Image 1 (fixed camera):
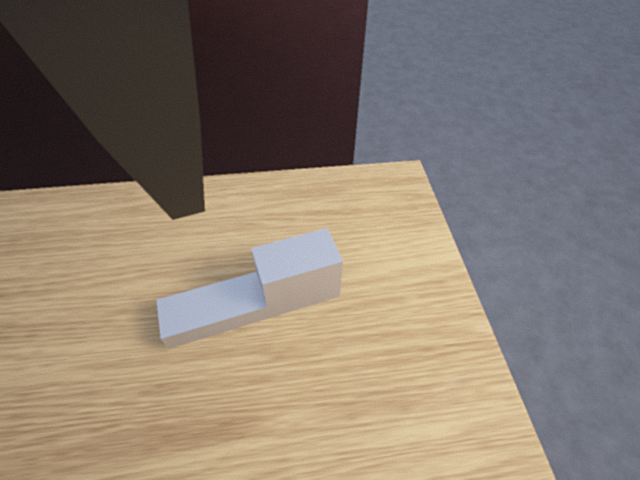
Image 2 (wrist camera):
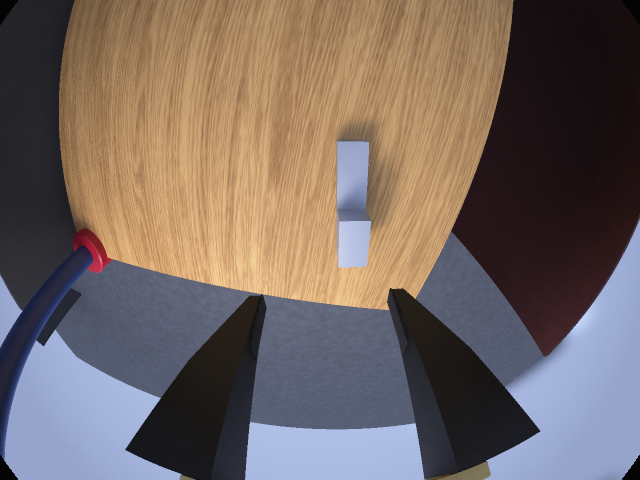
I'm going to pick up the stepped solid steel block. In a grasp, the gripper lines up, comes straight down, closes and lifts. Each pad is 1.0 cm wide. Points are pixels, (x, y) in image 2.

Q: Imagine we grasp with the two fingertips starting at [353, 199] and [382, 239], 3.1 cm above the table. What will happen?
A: It slips out as the fingers close.
